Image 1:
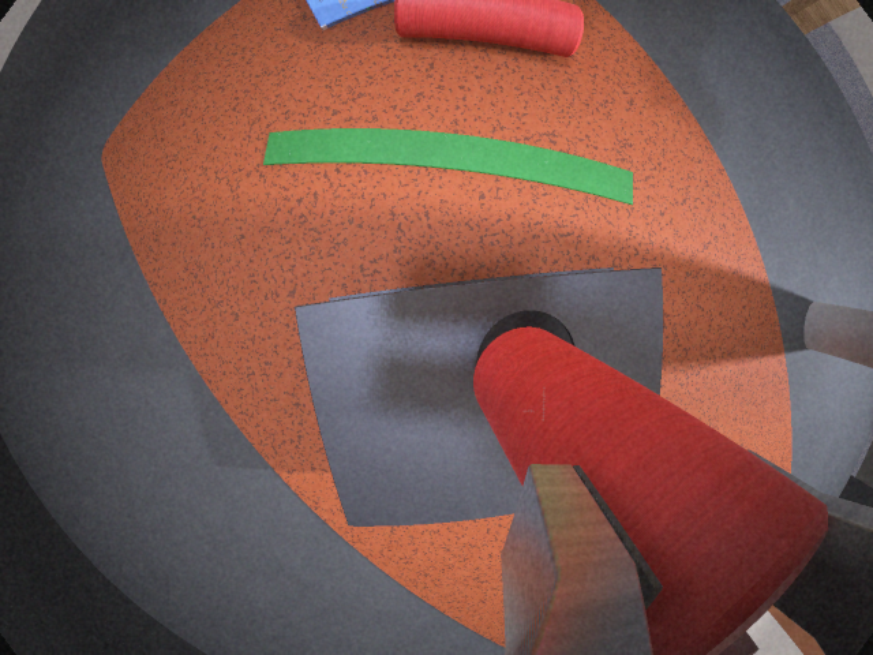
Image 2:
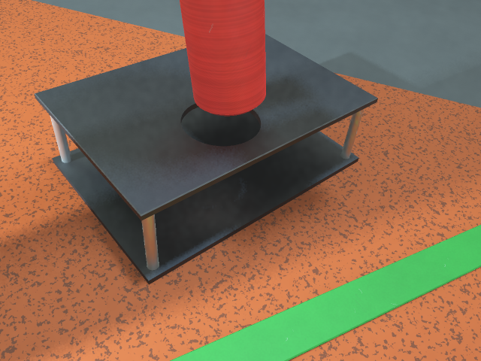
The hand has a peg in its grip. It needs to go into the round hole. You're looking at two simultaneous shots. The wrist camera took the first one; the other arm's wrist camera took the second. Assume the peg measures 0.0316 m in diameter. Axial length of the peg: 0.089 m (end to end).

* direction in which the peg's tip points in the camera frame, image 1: [-0.11, -0.21, 0.97]

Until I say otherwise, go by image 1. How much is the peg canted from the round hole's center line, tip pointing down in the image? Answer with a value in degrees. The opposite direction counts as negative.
-3

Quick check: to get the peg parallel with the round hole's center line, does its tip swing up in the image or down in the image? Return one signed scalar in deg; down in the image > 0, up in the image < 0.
3
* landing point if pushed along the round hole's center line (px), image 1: (514, 366)
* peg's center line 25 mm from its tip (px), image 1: (555, 410)

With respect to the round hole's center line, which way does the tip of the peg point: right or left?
left
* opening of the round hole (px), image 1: (528, 362)
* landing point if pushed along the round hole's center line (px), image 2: (229, 116)
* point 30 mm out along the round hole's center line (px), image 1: (558, 392)
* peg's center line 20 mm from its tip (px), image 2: (226, 56)
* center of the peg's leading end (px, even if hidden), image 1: (521, 375)

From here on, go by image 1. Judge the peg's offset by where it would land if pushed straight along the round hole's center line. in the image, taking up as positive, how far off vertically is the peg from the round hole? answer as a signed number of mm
-1.3 mm
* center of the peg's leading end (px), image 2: (230, 97)
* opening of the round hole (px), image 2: (221, 121)
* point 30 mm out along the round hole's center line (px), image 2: (224, 59)

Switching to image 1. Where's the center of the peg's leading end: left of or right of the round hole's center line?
left
